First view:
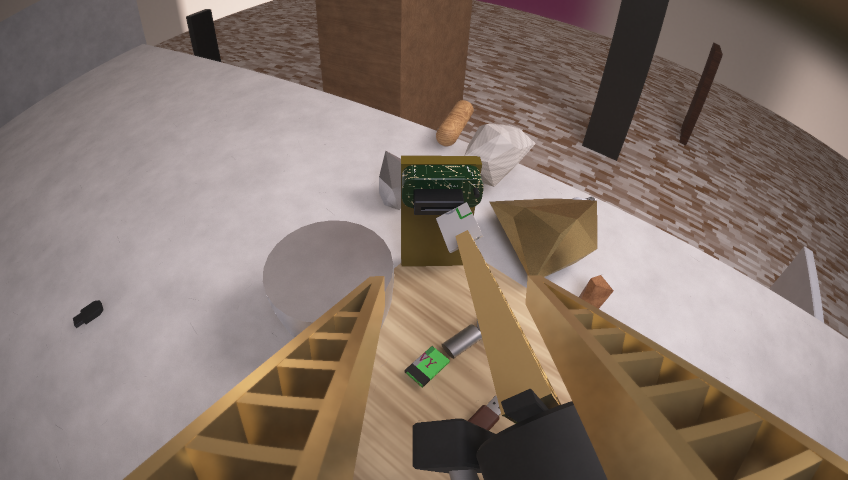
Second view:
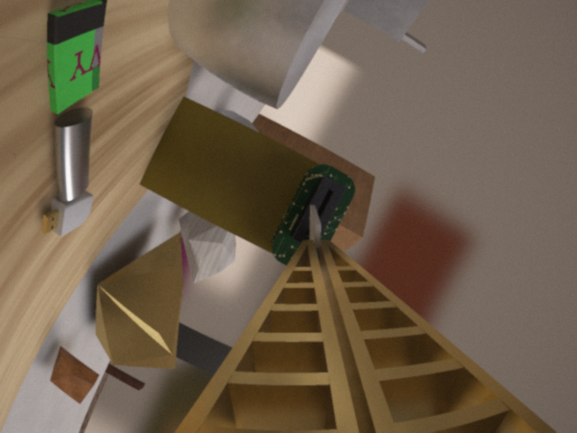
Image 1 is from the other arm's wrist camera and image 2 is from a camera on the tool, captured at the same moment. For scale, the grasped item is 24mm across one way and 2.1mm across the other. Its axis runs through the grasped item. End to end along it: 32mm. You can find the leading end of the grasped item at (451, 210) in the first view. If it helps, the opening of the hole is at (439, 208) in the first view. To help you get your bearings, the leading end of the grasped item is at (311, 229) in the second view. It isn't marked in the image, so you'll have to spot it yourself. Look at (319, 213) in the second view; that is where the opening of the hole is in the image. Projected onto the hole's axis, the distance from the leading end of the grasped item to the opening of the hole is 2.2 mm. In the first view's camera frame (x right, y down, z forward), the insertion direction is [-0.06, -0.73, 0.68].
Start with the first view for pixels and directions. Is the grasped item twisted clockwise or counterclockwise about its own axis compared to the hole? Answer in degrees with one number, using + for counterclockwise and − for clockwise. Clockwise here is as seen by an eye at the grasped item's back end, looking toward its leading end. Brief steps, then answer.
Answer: Across its leading end, its midline runs from (436, 218) to (467, 202)
Matched to the hole, that would run from (434, 213) to (468, 208)
So it's rolled about 28° counterclockwise
Final answer: 28
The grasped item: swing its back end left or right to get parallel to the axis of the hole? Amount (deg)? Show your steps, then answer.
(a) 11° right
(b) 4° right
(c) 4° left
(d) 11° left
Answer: Leading end at (451, 210)
20 mm back along its center line: (460, 231)
If it were straight, that would be at (454, 231)
The difference has a component of 5.7 px right
At about 1.53 px/mm, that's 5.7 / 1.53 = 3.7 mm
Its back end leans asin(3.7 / 20) = 11° that way, so its leading end points left
Final answer: d
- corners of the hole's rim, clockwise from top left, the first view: (421, 207), (456, 207), (456, 210), (421, 210)
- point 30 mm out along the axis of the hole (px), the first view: (442, 240)
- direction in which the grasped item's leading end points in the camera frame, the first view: [-0.24, -0.72, 0.65]
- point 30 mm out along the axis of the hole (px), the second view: (333, 219)
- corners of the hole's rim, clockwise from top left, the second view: (329, 189), (333, 191), (310, 236), (305, 234)
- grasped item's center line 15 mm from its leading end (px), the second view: (314, 240)
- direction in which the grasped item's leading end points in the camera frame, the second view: [0.00, -0.26, 0.97]
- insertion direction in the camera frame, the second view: [-0.09, -0.09, 0.99]
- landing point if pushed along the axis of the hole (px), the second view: (311, 228)
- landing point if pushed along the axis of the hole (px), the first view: (451, 208)
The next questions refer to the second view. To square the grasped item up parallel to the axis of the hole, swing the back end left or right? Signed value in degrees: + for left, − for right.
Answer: -5
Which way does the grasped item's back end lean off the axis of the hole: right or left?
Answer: left
